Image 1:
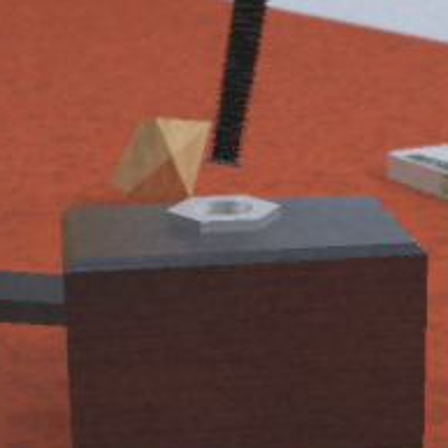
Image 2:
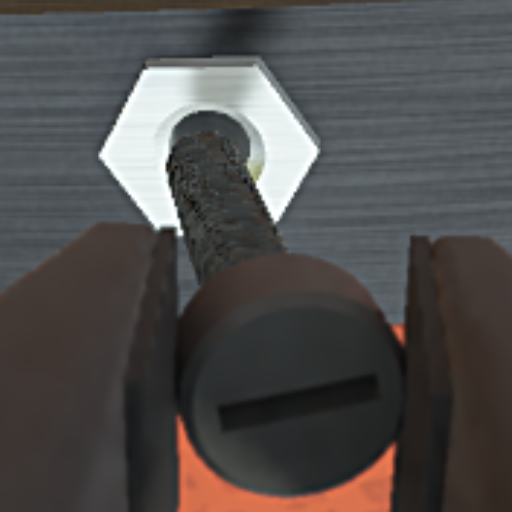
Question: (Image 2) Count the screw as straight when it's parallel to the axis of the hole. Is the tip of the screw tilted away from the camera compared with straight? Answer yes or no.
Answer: yes
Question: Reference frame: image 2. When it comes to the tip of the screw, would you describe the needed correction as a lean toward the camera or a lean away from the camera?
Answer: Toward
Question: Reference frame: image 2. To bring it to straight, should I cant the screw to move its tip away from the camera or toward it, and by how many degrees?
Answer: Tip toward the camera, 14.7°
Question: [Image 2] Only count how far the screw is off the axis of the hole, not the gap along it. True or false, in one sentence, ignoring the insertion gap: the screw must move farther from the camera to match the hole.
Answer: True, it must move farther from the camera.
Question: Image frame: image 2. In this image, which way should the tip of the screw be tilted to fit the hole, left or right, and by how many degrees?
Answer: Right, 8.9 degrees
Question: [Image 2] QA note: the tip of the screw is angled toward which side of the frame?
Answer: Left
